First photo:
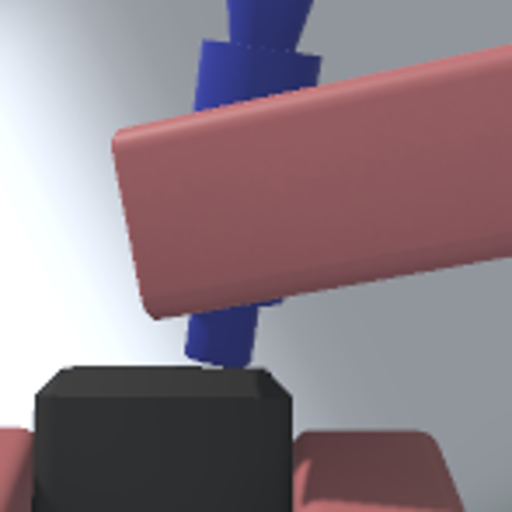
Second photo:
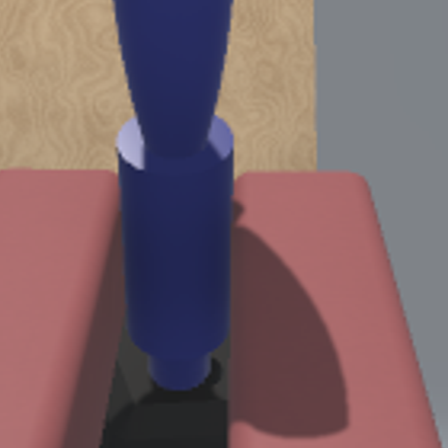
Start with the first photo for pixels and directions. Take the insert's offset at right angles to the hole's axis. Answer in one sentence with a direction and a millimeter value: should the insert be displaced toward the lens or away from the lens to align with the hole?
It should be displaced 1.5 mm away from the lens.
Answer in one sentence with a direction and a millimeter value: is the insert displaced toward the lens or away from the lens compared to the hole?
It is displaced 1.5 mm toward the lens.
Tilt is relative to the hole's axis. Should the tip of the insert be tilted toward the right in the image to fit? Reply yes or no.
yes
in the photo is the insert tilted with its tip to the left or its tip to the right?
left
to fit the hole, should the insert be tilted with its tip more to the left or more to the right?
right
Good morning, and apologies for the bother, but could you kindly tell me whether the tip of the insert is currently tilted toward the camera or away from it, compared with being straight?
Away
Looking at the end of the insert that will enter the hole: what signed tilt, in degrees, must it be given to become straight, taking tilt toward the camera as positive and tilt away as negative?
10°
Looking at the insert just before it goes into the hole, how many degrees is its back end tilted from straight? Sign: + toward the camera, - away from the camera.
+10°
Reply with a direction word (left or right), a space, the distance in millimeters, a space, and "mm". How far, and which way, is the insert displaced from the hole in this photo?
right 1.0 mm
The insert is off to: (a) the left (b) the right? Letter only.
b
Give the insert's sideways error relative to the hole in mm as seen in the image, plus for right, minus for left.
+1.0 mm
